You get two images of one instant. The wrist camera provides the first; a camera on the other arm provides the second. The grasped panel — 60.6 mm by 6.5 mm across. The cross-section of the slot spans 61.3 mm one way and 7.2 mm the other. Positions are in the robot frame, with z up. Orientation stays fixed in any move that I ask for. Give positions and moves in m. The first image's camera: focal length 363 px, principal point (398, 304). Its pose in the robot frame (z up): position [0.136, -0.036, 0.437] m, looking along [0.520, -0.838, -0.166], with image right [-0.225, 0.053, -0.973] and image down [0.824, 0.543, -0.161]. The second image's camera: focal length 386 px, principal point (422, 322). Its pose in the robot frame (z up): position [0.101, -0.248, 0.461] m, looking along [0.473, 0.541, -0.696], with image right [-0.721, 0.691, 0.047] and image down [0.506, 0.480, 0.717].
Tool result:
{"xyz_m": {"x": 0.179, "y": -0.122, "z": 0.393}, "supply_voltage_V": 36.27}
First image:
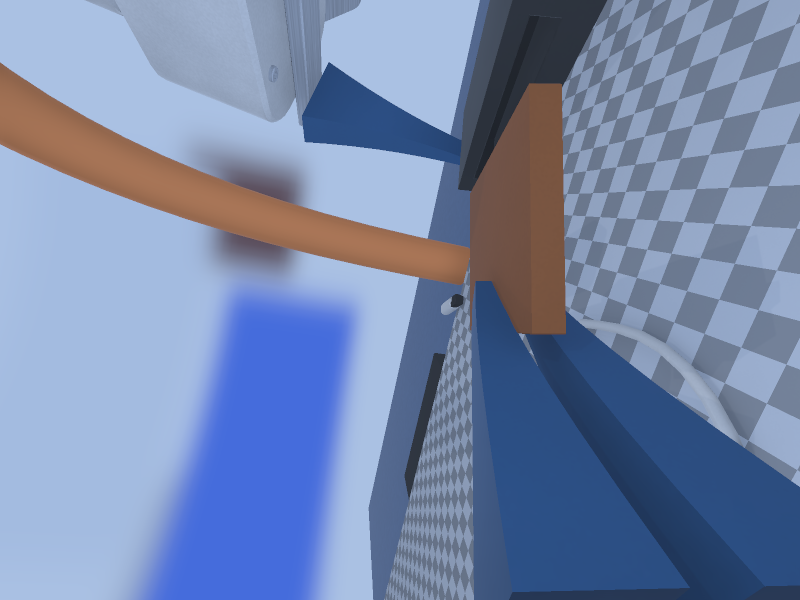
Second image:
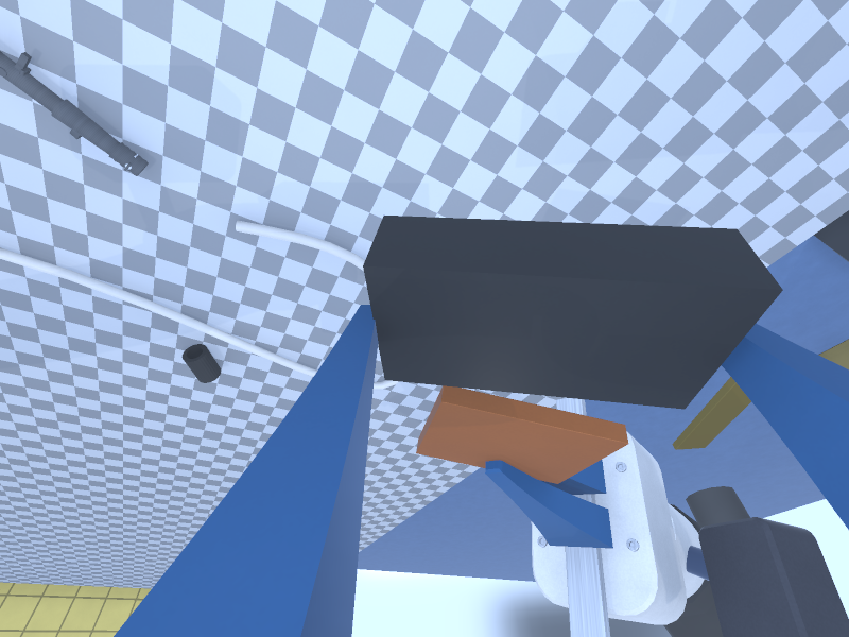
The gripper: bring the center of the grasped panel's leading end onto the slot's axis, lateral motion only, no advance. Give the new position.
{"x": 0.183, "y": -0.126, "z": 0.389}
